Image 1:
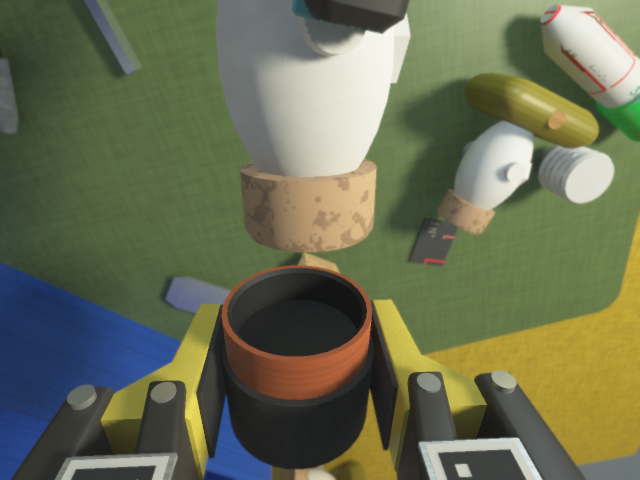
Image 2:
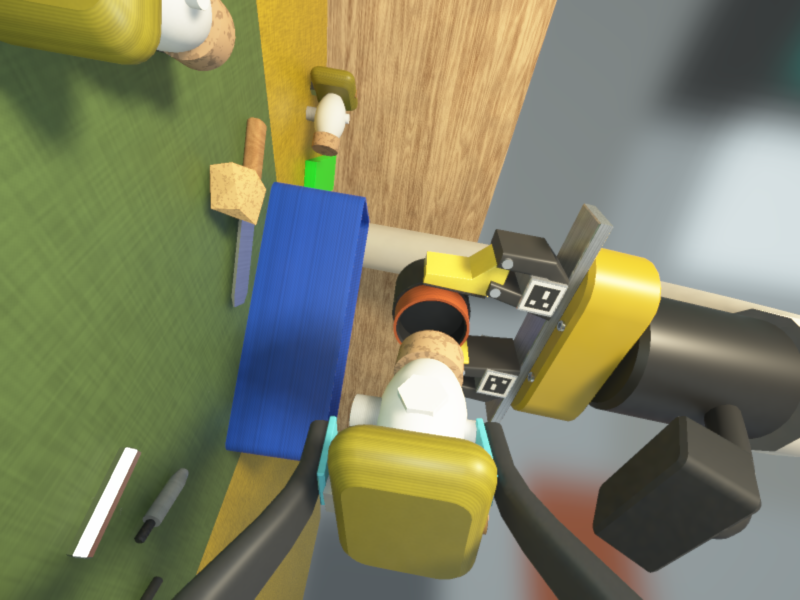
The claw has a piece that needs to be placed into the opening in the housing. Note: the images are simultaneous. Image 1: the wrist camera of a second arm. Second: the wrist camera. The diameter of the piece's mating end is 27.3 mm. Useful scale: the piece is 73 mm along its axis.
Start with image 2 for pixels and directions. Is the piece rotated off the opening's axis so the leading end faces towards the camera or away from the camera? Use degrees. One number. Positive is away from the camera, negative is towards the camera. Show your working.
If it were straight, the piece would be seen about 43° from end-on
It's seen about 42° from end-on
Its back end leans 43 - 42 = 1° towards the camera, so its leading end points away from the camera
Final answer: 1
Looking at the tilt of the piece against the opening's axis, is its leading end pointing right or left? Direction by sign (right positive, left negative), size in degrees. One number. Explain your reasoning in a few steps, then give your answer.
Leading end at [431, 354]
50 mm back along its center line: [415, 460]
If it were straight, that would be at [432, 462]
The difference has a component of 16.9 px left
At about 3.16 px/mm, that's 16.9 / 3.16 = 5.3 mm
Its back end leans asin(5.3 / 50) = 6° that way, so its leading end points right
Final answer: 6
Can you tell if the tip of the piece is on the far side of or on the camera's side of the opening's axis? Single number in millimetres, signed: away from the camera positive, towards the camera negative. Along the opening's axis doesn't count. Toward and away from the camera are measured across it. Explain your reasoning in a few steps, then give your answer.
Image 2: leading end at [431, 354], opening at [431, 329]
Image 1: leading end at [309, 227], opening at [297, 305]
Let g be the gap along the axis, d the offset away from image 2's camera, and s the offset to the right in image 2
s ≈ -0.1 mm
In image 2 it looks 10.6 mm out along the axis: 0.63 g + 0.78 d = 10.6
In image 1 it looks 16.5 mm out along the axis: 0.78 g - 0.17 d - 0.6 s = 16.5
Solving: g = 20.4 mm, d = -2.9 mm
Final answer: -2.9
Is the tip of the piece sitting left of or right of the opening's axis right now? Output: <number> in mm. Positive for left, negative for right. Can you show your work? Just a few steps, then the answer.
Leading end at [431, 354], opening at [431, 329]
Gap along the axis ≈ 20.4 mm
Pushed straight in, it lands at [430, 324]
Its miss has a component of 0.2 px left
Scale that way ≈ 2.16 px/mm
Offset = 0.2 / 2.16 = 0.1 mm
Final answer: 0.1
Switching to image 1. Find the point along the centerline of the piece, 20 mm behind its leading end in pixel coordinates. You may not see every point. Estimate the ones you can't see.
[307, 131]
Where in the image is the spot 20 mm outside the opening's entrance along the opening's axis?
[296, 230]
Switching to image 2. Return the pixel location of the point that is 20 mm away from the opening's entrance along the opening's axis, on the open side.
[431, 359]
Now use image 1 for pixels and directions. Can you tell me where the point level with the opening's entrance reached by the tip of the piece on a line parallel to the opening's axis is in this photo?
[308, 302]
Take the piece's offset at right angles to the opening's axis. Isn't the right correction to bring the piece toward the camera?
Yes
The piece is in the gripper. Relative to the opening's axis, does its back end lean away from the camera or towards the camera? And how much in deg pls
6 degrees away
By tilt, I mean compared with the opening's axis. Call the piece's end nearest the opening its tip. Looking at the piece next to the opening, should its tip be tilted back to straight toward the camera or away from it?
Its tip should be tilted back away from the camera.
